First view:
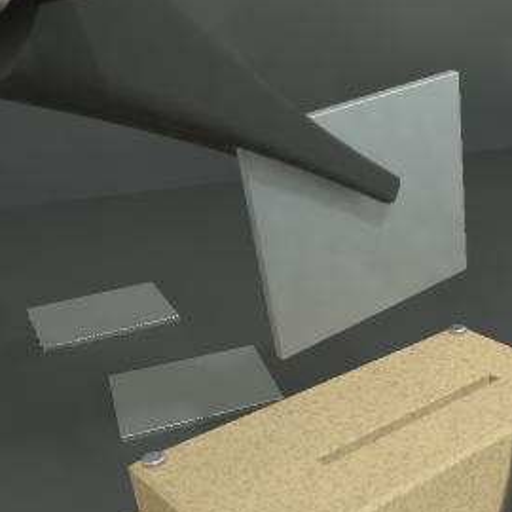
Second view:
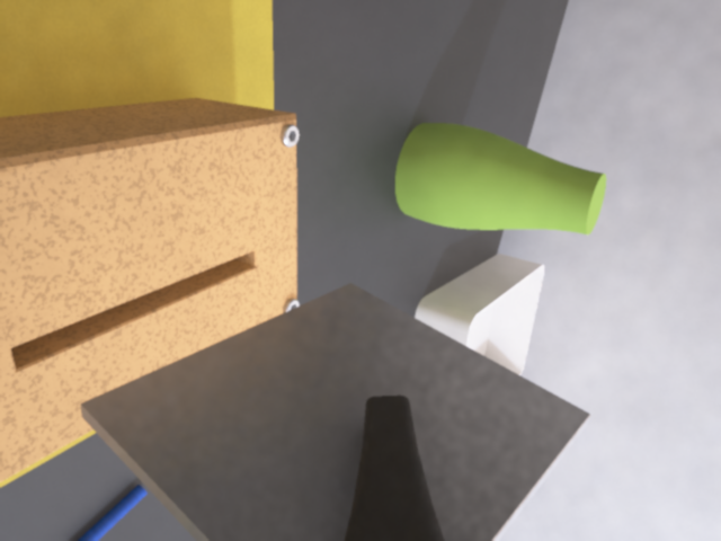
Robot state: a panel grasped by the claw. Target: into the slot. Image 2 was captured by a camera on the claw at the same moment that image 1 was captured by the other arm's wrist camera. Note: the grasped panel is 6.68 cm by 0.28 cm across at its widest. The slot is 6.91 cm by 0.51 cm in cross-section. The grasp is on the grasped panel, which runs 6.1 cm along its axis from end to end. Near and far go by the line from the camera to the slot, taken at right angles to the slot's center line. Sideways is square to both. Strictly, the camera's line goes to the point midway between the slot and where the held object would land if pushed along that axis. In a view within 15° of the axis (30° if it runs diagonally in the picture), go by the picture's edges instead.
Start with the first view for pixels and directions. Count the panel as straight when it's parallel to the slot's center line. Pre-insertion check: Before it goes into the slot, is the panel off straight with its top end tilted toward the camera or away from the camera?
Its top end is tilted 9° toward the camera.
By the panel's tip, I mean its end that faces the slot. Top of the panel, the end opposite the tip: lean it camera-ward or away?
Away
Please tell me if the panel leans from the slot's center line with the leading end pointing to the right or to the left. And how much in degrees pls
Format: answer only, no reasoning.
Right, 1°
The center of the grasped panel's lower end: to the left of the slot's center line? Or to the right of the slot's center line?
Left
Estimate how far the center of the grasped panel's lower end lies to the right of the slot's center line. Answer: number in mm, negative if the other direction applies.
-7.8
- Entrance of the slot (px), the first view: [414, 414]
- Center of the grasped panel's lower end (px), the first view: [379, 309]
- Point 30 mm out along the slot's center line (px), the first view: [407, 325]
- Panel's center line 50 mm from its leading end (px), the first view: [360, 144]
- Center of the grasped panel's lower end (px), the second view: [242, 336]
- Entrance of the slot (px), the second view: [157, 299]
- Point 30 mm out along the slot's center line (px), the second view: [244, 338]
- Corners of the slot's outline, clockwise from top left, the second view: [11, 348], [255, 250], [256, 266], [16, 370]
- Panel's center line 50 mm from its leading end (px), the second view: [444, 479]
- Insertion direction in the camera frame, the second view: [-0.82, -0.26, 0.50]
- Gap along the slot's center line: 35.6 mm
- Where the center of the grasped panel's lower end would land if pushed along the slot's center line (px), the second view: [134, 288]
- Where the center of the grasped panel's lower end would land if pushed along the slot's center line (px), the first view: [389, 415]
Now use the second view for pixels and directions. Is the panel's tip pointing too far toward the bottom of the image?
No
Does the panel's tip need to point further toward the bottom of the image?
Yes
